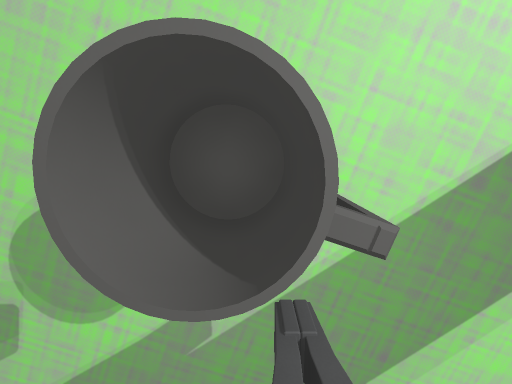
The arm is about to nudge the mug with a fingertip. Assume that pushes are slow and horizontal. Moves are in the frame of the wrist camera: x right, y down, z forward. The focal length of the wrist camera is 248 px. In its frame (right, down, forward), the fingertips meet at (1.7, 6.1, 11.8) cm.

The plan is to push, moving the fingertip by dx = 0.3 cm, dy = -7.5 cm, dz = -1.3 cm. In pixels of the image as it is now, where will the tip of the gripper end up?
(303, 158)

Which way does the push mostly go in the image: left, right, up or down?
up

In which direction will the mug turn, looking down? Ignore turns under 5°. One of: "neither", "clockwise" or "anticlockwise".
anticlockwise
